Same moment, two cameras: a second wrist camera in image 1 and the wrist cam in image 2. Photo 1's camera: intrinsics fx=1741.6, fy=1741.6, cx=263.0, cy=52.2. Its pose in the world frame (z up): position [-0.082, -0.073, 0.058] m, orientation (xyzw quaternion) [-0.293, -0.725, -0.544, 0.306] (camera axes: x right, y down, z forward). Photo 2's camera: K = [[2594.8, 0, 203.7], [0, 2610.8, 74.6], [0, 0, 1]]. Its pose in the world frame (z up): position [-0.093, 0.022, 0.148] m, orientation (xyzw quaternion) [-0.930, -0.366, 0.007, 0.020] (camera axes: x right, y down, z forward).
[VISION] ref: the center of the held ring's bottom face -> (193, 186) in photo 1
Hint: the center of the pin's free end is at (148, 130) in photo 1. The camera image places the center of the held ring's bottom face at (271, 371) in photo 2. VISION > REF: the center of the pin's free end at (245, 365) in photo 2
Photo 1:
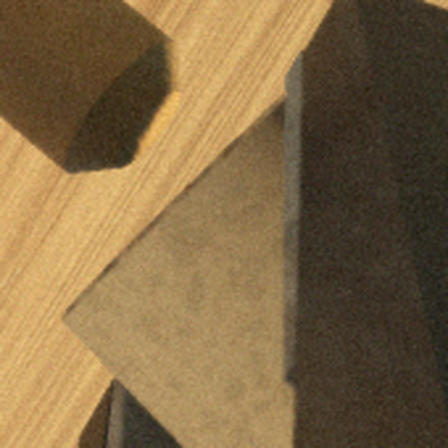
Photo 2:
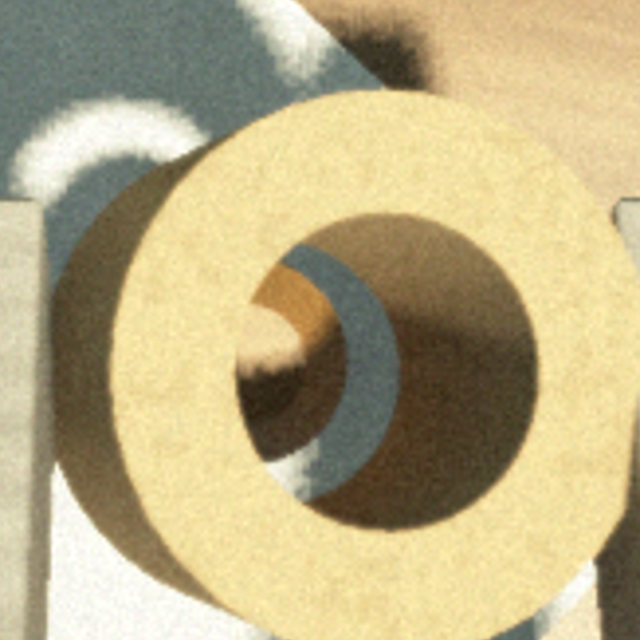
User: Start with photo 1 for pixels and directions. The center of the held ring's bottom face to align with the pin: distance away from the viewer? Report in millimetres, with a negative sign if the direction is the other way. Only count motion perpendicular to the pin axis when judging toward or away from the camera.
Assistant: -0.6
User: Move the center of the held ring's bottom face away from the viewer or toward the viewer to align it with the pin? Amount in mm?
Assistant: toward, 0.6 mm
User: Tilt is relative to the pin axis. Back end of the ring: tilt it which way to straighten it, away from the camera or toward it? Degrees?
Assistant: Toward the camera, 10°
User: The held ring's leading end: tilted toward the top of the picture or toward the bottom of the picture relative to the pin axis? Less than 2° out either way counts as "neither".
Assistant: up
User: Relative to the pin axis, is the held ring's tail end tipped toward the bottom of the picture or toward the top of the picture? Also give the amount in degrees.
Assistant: down, 6°
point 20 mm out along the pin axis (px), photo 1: (443, 374)
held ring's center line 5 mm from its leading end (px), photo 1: (259, 254)
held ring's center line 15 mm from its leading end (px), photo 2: (363, 371)
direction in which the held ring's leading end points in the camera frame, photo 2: [-0.20, 0.11, 0.97]
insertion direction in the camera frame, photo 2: [0.00, 0.04, 1.00]
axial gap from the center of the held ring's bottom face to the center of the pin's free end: 3.7 mm
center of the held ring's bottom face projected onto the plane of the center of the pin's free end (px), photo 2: (269, 365)
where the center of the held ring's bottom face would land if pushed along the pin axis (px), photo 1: (141, 143)
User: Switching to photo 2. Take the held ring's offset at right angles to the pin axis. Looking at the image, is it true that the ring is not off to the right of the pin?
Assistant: No
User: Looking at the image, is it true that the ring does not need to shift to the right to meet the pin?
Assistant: Yes
